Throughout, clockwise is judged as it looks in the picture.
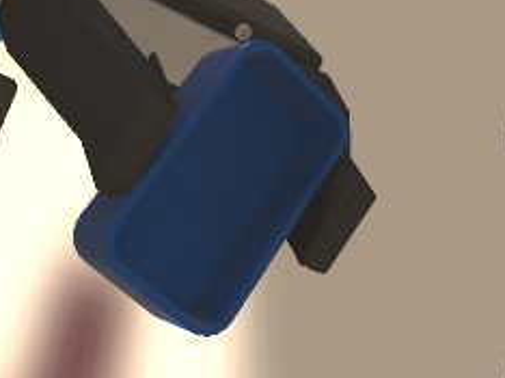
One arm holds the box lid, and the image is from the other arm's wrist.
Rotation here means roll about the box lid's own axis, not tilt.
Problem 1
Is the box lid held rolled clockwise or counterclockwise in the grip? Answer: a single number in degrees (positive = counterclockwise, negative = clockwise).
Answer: -18.4

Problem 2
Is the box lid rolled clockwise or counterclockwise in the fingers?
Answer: clockwise
